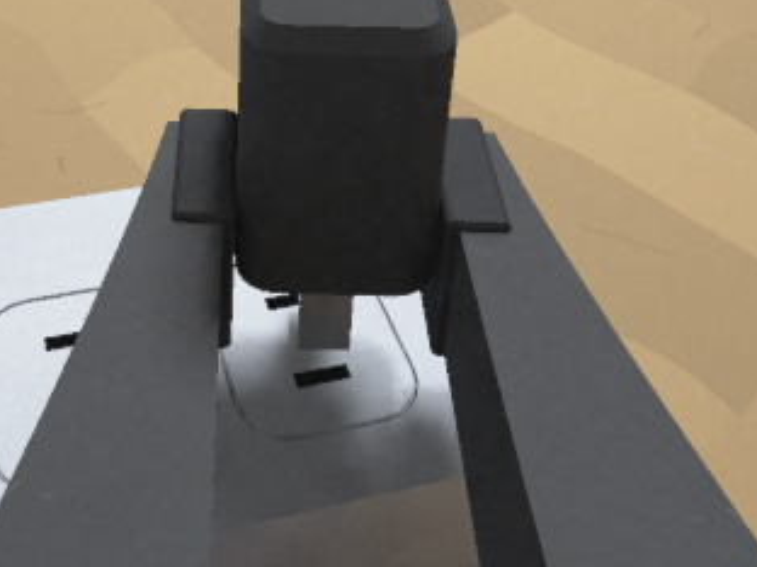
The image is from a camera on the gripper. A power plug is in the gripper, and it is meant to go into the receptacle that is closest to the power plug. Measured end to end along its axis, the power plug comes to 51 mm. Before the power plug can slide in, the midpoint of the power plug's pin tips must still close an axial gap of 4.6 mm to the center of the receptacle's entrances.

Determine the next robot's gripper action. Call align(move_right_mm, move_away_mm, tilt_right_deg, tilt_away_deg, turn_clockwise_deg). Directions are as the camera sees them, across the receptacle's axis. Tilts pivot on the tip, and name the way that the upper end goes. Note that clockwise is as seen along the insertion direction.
align(-1.5, -0.6, 0, 1, -16)
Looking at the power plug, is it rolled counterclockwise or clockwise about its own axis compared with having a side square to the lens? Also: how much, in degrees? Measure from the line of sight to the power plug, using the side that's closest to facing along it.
6 deg counterclockwise
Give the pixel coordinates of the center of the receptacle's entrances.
[306, 336]
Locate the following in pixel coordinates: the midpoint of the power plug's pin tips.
[320, 307]
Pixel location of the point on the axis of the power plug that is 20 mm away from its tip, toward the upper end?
[328, 183]
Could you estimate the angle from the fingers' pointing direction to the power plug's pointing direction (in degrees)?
89
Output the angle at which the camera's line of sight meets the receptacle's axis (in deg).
44
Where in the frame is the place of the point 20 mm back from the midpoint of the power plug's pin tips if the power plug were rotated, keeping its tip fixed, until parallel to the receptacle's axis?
[329, 182]
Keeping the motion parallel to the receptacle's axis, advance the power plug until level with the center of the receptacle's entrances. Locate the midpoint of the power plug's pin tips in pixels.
[318, 334]
